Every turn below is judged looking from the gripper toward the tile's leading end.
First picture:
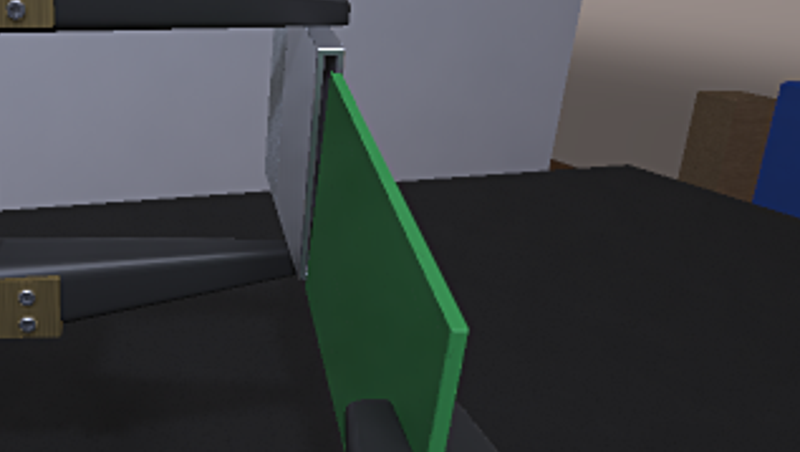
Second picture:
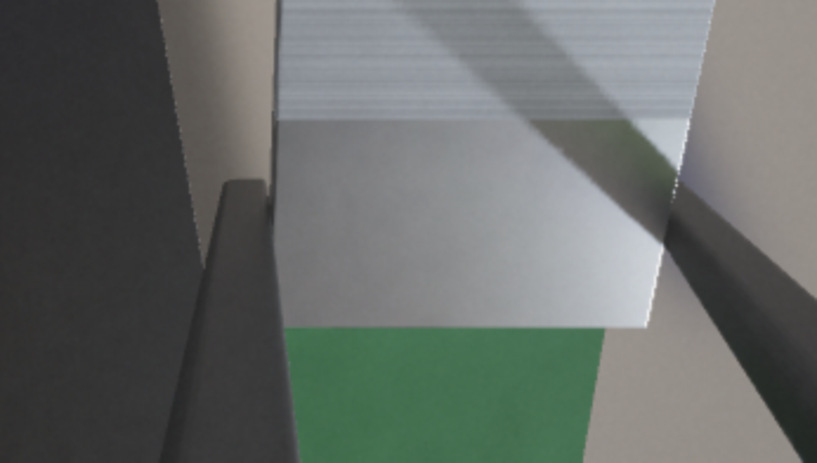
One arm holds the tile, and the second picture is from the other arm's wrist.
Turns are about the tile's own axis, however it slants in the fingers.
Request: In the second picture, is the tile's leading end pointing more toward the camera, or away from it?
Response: Toward

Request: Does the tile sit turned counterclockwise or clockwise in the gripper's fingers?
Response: Clockwise
